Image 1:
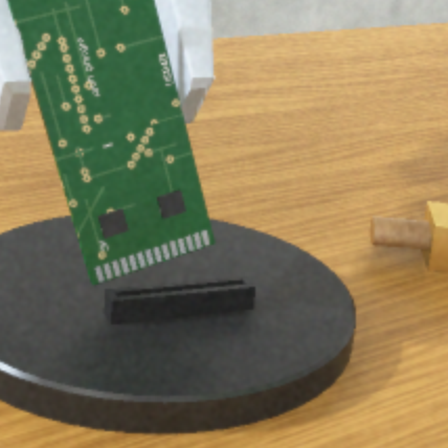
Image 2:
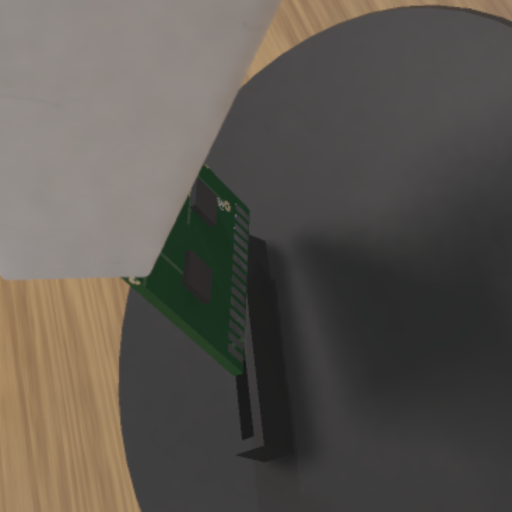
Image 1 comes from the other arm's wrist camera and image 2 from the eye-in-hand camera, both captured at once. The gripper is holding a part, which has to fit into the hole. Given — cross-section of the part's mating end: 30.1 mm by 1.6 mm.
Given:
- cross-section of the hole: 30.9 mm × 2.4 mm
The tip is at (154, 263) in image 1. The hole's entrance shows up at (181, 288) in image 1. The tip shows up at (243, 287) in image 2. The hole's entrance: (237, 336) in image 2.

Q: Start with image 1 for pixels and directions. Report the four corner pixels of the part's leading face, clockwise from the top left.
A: (91, 284), (213, 242), (215, 244), (93, 286)
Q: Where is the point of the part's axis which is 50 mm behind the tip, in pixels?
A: (96, 49)
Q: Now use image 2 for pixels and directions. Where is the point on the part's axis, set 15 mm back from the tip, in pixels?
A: (183, 231)
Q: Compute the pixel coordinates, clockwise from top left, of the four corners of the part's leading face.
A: (242, 214), (250, 210), (244, 374), (234, 376)
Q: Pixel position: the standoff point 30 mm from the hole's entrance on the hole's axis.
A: (80, 285)
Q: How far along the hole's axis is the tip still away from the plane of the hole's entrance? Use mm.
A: 3.9 mm
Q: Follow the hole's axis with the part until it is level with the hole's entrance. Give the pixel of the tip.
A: (261, 294)
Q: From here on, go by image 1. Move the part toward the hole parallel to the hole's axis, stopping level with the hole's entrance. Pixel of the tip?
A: (153, 278)
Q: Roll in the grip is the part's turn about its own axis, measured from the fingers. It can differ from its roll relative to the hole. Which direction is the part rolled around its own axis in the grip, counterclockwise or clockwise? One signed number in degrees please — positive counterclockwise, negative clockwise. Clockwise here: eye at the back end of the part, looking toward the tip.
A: -1
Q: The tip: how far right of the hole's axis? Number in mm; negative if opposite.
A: -6.5
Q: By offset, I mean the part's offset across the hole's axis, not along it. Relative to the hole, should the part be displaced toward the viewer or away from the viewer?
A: Toward the viewer
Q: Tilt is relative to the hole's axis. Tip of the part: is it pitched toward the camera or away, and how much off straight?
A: Toward, 6°
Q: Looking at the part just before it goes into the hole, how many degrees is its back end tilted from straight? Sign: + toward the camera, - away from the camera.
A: -6°
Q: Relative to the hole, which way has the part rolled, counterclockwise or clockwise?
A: counterclockwise
